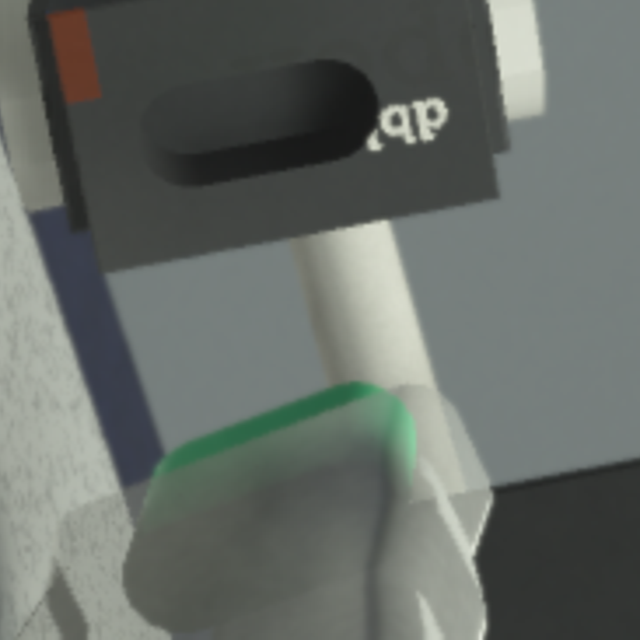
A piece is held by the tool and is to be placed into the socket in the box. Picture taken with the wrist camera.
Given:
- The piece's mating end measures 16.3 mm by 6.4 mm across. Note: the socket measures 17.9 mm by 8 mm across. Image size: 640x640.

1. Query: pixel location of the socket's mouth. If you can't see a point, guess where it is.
(258, 123)
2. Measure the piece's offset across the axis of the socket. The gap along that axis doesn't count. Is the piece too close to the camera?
No.
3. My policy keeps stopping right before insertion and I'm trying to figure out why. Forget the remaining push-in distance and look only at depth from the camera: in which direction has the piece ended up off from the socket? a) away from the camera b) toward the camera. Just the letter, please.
a
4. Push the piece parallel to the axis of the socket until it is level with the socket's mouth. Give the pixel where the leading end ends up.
(249, 216)
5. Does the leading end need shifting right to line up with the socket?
Yes
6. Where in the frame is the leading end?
(283, 458)
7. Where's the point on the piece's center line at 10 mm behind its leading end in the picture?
(263, 548)
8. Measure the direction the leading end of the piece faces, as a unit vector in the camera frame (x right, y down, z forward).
[0.08, -0.21, 0.98]
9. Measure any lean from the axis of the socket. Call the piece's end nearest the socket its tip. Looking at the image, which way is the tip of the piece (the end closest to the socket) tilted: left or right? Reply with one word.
right
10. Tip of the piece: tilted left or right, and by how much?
Right by 10°
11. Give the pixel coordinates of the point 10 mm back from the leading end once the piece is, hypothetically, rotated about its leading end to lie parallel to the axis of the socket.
(296, 547)
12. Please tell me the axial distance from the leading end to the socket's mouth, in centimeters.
3.77 cm
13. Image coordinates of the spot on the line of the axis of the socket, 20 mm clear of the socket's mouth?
(276, 226)
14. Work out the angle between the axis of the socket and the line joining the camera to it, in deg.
20°
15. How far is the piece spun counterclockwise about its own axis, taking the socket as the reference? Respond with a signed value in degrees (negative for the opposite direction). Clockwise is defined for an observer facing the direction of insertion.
15
